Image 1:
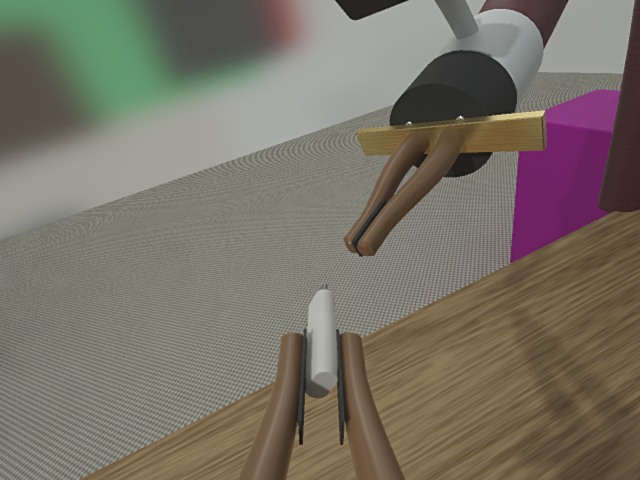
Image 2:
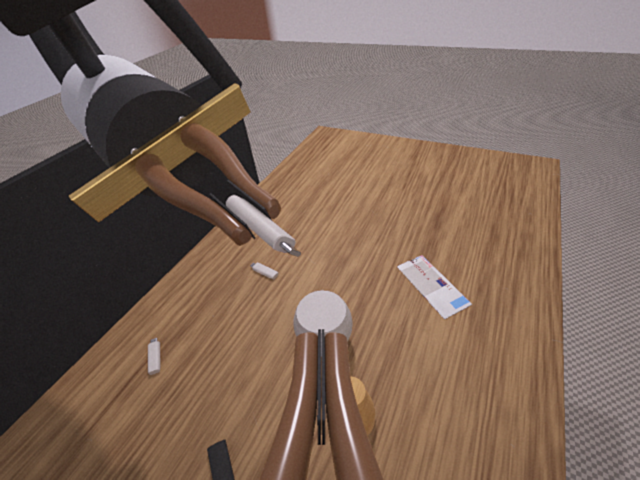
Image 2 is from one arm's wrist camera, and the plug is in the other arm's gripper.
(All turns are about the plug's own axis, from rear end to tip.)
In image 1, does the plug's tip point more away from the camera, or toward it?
Away
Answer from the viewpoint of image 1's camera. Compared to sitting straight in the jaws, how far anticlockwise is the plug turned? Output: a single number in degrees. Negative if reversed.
-25.6
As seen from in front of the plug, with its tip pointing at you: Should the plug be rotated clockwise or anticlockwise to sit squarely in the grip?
Clockwise
